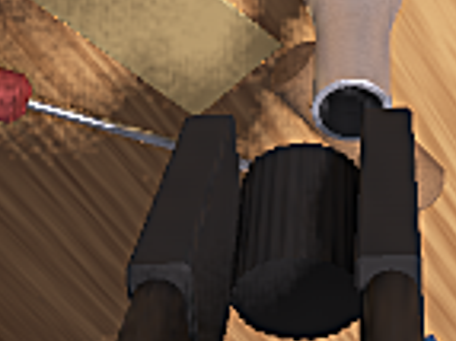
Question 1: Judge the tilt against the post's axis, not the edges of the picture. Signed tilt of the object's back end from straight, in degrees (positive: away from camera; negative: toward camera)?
+5°
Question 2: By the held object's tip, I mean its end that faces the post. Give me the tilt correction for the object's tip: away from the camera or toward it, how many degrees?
Away from the camera, 5°
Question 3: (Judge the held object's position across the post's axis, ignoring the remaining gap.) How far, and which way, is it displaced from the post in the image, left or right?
7 mm left
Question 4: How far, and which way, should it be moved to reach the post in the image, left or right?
7 mm right
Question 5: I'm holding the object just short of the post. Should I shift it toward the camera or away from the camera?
I should shift it toward the camera.
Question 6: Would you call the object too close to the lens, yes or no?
No
